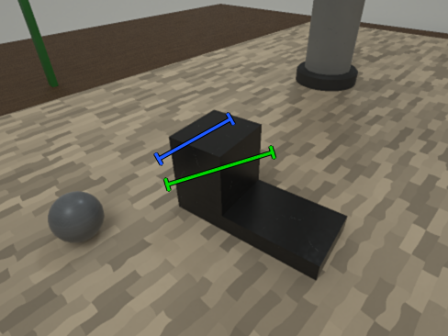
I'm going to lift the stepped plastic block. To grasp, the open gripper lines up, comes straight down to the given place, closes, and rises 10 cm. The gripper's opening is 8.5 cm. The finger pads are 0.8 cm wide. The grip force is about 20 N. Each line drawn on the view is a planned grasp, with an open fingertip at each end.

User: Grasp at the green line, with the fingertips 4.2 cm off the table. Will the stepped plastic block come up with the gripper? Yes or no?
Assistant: Yes
